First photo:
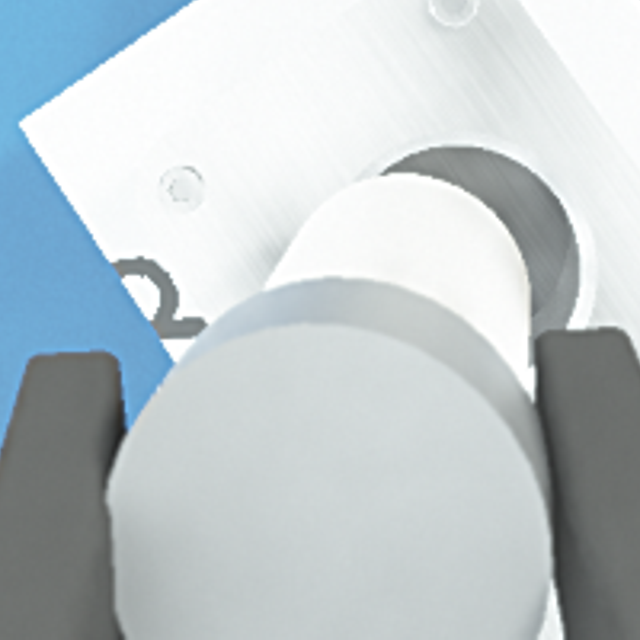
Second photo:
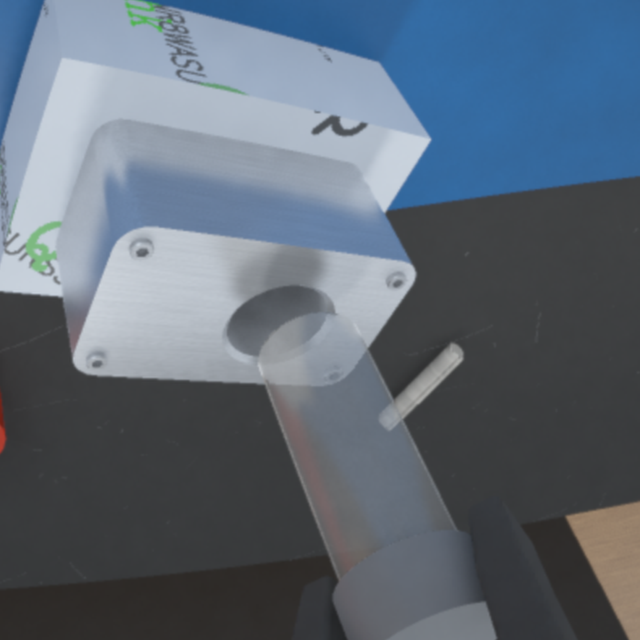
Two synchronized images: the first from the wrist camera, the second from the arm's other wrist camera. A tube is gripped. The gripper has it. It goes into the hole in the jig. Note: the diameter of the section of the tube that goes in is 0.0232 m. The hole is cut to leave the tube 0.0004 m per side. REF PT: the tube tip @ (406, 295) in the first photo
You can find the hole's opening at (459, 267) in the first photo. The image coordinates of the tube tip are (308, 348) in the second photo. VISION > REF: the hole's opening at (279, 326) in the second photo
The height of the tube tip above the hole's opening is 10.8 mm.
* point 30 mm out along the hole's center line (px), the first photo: (457, 307)
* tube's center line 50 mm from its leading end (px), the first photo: (358, 442)
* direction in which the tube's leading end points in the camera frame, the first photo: [0.18, 0.01, 0.98]
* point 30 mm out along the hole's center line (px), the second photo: (320, 432)
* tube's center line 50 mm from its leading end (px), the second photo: (389, 535)
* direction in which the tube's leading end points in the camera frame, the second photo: [-0.32, -0.67, 0.67]
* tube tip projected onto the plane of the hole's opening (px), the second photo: (294, 312)
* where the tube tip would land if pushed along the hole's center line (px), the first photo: (409, 281)

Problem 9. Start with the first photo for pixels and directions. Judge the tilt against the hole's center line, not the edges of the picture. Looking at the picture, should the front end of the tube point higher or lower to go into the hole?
lower

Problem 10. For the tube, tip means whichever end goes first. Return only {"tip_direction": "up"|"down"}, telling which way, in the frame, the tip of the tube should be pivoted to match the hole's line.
{"tip_direction": "down"}

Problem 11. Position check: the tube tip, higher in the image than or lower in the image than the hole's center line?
lower

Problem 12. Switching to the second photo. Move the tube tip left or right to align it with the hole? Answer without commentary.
left

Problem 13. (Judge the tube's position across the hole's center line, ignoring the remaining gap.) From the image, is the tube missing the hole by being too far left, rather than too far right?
No
